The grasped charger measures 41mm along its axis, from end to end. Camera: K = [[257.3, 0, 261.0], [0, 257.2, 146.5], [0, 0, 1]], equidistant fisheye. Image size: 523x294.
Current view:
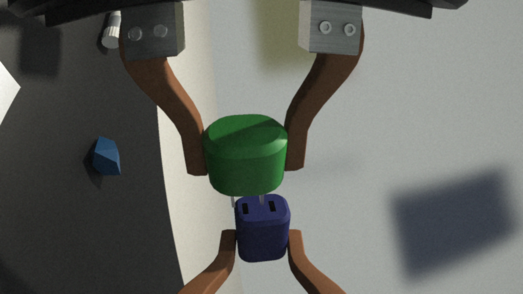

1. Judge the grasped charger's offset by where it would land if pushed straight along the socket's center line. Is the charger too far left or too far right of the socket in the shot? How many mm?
Left, 5 mm
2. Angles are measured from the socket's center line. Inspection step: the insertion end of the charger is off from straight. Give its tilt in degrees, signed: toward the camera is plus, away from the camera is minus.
-10°
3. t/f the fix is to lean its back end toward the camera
false
